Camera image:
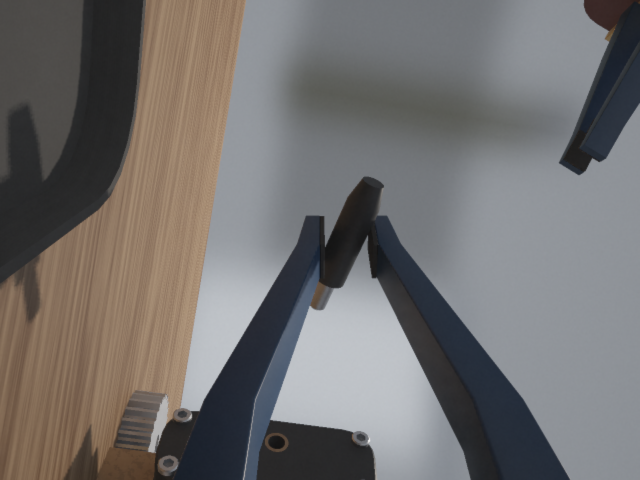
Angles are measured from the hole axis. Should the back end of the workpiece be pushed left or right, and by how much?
Left, 11°

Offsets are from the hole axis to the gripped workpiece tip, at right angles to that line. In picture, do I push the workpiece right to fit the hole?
No

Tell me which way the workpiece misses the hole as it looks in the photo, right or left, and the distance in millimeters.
Right, 4 millimeters
